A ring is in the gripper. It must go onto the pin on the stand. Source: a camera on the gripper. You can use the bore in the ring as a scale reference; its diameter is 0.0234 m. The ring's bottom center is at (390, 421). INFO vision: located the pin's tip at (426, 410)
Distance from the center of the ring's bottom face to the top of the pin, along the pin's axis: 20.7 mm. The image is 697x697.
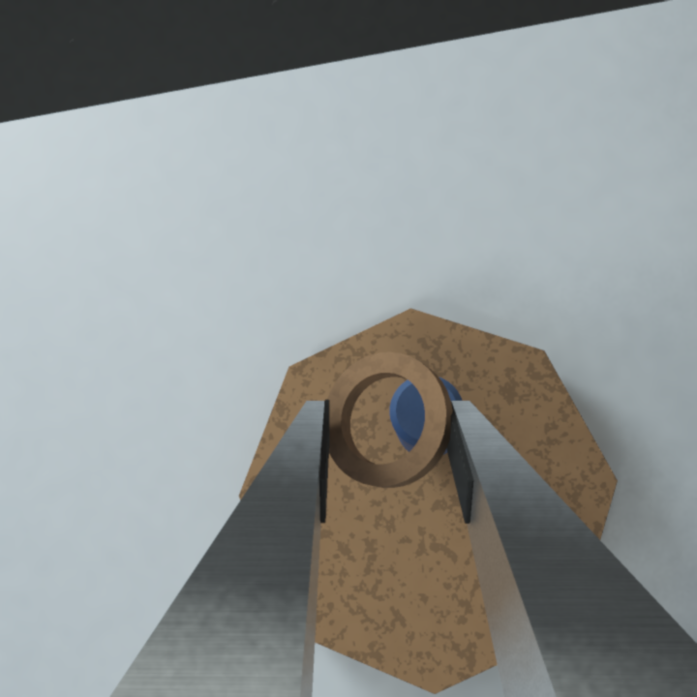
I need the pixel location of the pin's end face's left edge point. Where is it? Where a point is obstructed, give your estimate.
(396, 410)
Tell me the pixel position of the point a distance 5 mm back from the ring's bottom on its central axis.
(382, 417)
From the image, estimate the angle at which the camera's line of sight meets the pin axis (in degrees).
8
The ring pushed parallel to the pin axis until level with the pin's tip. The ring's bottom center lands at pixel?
(394, 430)
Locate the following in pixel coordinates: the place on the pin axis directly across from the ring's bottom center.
(425, 398)
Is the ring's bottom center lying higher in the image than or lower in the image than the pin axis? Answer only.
lower
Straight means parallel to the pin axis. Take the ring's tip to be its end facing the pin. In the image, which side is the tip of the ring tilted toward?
Right
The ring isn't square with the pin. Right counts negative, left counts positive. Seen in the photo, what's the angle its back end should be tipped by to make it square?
-20°
